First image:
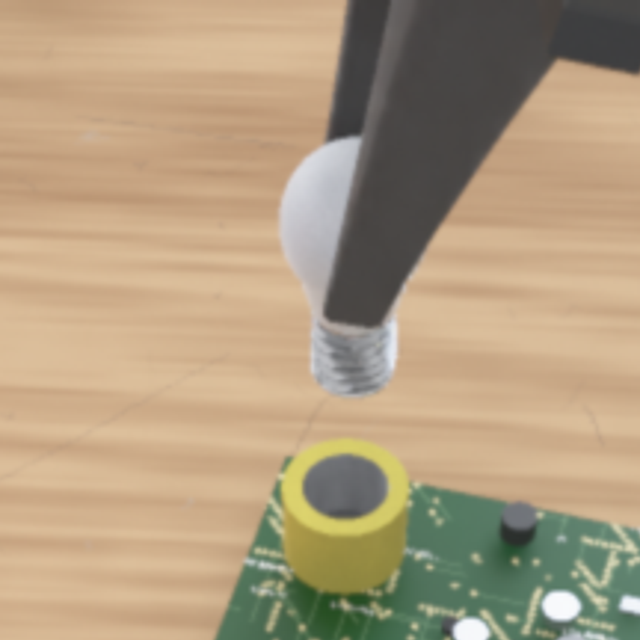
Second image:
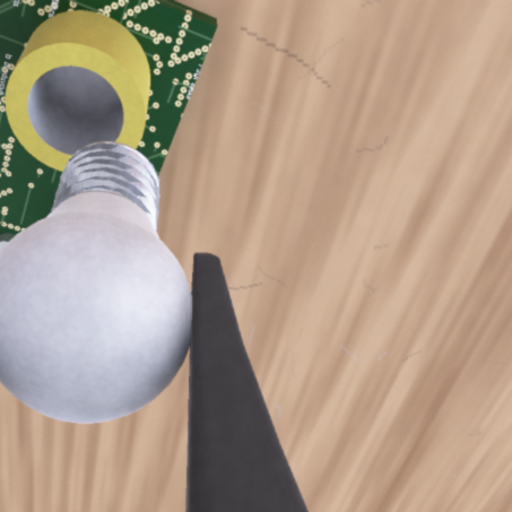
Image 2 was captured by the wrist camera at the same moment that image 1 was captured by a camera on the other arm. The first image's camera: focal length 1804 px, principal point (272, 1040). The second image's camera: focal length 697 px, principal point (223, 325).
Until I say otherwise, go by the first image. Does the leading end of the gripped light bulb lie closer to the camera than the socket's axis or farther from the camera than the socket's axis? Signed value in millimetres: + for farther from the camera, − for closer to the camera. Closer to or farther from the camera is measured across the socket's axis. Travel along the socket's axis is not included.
+7
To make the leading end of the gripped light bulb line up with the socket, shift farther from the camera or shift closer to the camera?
closer
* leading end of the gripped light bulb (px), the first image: (352, 371)
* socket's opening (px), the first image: (345, 486)
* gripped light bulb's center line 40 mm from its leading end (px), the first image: (356, 159)
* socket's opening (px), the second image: (76, 113)
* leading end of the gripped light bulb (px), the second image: (111, 183)
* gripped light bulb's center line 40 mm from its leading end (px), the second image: (76, 389)
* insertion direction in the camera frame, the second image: [-0.02, -0.66, 0.75]
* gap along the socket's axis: 19 mm
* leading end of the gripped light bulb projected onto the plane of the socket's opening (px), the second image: (122, 123)
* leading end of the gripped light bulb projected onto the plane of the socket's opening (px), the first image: (351, 454)
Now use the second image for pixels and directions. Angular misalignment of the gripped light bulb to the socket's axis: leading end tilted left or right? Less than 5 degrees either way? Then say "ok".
ok
